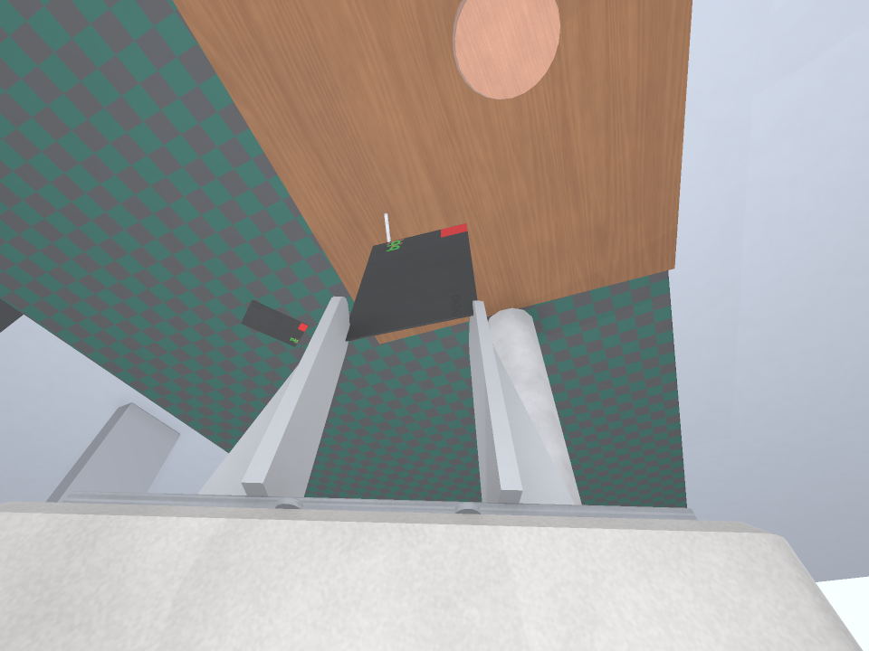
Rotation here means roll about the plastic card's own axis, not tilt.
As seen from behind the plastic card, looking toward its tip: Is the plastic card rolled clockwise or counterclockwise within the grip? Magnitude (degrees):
16.3° counterclockwise
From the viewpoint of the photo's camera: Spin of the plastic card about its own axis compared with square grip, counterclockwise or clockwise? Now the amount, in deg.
16.3° counterclockwise
